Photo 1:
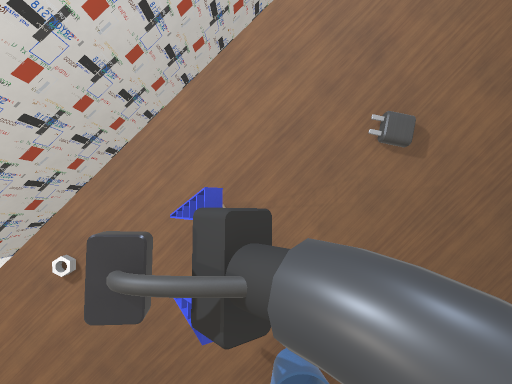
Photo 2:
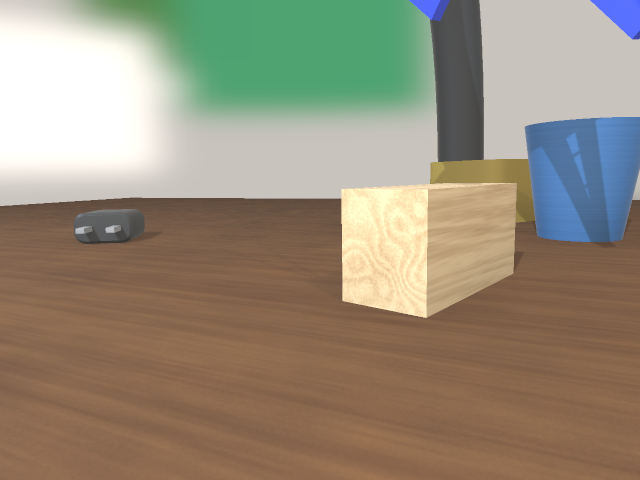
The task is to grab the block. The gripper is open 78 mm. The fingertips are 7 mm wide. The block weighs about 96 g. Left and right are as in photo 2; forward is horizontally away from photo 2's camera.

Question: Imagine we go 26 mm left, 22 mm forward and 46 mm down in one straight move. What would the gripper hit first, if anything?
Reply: Nothing
